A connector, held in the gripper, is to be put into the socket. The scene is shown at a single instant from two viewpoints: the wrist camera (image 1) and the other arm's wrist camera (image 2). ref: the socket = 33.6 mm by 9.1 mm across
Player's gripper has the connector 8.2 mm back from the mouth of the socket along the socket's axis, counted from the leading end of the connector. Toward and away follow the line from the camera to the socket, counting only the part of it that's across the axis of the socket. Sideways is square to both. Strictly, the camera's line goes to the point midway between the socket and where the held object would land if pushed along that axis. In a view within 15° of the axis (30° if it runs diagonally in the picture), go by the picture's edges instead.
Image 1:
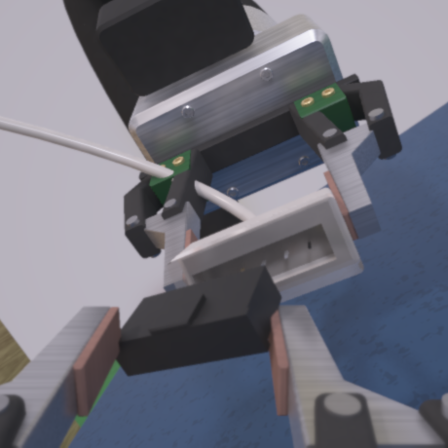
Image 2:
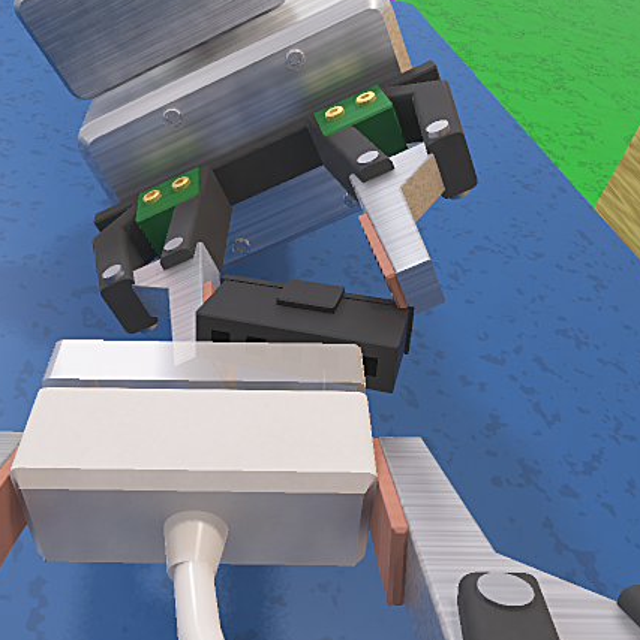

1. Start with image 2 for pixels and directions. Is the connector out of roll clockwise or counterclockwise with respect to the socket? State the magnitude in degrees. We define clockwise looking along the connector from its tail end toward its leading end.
0.5° clockwise
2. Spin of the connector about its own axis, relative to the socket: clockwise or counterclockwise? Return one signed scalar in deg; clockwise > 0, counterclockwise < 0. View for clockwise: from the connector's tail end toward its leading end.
0.5
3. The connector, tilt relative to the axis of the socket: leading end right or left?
Left
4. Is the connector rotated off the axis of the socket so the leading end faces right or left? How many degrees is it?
16.7° left
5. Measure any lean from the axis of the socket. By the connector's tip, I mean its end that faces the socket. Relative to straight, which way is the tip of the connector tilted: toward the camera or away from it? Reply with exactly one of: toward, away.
toward
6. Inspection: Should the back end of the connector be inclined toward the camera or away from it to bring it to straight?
The back end should be inclined 14.4° toward the camera.
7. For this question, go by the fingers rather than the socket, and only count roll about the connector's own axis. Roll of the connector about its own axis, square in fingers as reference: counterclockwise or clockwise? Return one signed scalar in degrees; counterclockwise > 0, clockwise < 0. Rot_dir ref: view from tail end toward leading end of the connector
27.7
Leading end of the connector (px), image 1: [209, 296]
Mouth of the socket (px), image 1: [262, 267]
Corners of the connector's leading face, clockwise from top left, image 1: [144, 297], [265, 264], [282, 296], [162, 324]
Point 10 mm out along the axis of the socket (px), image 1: [258, 279]
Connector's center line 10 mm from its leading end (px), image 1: [193, 326]
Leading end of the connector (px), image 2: [291, 352]
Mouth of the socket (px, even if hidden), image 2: [210, 389]
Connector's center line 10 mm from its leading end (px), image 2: [306, 326]
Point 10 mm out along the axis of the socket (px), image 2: [215, 343]
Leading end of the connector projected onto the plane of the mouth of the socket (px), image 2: [292, 390]
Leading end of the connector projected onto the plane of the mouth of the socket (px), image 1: [216, 285]
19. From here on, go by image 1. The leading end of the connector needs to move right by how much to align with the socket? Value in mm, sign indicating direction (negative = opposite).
7.9
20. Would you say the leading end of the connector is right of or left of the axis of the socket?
Left
